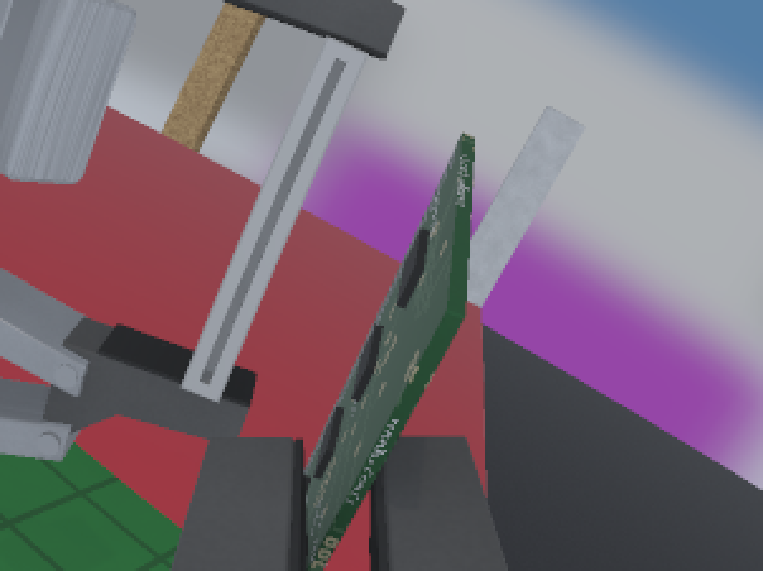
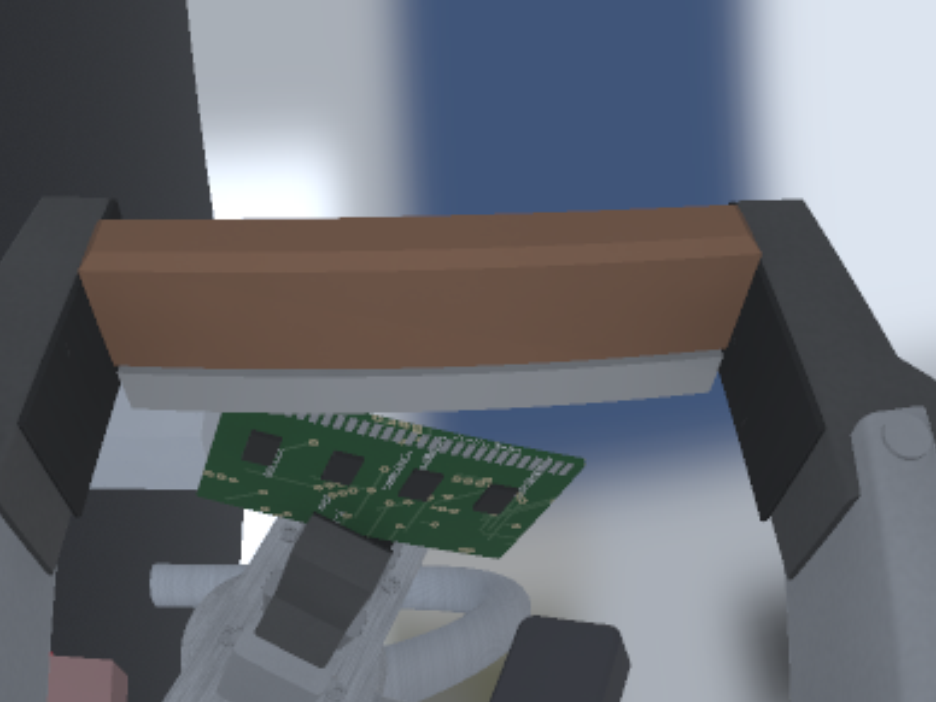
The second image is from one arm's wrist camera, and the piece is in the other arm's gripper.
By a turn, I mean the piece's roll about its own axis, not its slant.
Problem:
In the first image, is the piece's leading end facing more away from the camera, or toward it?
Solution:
Away
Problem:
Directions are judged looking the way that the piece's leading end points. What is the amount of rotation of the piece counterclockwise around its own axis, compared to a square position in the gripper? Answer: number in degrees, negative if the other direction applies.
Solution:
-19
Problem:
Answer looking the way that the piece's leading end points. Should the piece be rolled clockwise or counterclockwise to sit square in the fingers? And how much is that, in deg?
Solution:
19 degrees counterclockwise
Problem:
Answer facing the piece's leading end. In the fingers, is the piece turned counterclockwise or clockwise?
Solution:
Counterclockwise
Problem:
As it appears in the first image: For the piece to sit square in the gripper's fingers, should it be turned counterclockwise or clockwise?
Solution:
Counterclockwise
